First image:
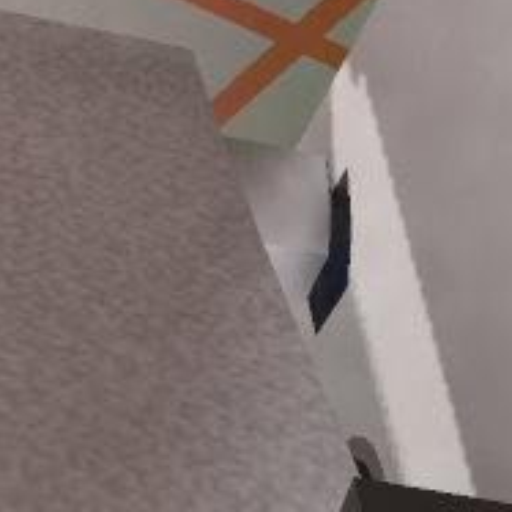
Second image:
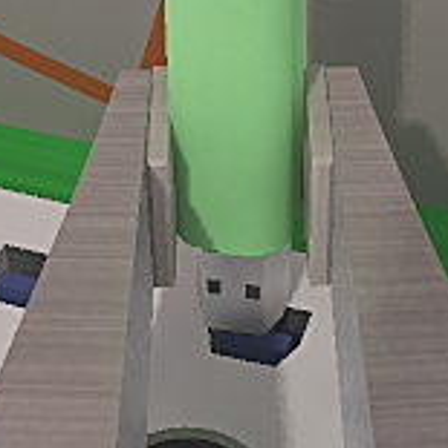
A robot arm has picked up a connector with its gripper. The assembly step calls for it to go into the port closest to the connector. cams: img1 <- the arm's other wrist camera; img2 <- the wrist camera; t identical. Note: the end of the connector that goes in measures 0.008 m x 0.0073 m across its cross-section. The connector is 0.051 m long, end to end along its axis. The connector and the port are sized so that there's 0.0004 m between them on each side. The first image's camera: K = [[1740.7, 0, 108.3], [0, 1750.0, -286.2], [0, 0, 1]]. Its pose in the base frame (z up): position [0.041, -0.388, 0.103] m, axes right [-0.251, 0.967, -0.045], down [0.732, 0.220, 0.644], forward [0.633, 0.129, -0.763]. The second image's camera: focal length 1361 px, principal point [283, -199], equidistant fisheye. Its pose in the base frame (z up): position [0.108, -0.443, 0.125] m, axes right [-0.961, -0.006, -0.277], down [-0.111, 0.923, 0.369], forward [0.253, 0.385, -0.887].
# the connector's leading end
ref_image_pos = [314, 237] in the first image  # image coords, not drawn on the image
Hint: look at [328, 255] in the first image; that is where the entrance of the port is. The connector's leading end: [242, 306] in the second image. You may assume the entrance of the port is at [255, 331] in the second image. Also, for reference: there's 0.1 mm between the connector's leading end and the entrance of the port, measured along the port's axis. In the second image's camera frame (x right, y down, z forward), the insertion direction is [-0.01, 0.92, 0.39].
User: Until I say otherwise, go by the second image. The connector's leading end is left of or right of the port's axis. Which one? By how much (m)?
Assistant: Left, 0.0012 m
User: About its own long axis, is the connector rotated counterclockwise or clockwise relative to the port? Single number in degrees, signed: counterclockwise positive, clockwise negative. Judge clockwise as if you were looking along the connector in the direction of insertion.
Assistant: +6
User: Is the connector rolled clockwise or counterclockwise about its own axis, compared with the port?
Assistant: Counterclockwise
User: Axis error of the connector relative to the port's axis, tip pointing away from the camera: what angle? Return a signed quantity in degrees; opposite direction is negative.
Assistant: 0
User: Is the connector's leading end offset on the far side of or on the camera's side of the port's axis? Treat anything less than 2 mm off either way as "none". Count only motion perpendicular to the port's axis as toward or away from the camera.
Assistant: Far side
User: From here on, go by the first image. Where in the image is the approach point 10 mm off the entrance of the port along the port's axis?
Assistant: [182, 227]
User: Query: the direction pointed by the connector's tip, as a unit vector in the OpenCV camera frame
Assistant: [0.97, 0.22, 0.13]
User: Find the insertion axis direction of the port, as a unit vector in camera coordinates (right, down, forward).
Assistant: [0.97, 0.22, 0.13]
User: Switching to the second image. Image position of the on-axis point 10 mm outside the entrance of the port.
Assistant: [255, 252]
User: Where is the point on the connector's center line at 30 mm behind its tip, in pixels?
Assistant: [238, 46]
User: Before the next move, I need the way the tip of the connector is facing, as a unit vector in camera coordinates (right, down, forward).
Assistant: [-0.01, 0.92, 0.39]
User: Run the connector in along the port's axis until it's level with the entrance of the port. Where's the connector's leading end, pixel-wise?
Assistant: [242, 308]
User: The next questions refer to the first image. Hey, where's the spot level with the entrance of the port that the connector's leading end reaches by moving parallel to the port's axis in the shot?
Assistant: [316, 238]
